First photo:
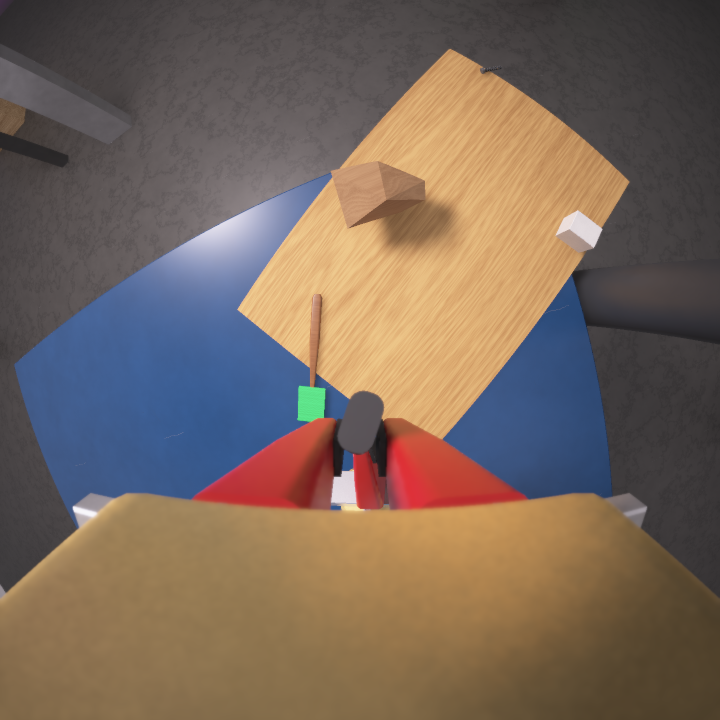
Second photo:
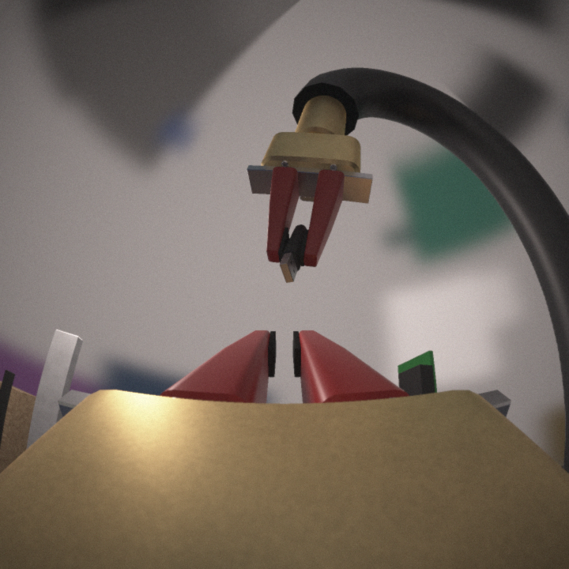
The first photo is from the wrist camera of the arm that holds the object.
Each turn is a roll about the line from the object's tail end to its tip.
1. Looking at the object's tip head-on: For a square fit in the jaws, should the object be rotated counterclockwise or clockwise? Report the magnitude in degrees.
Clockwise, 18°
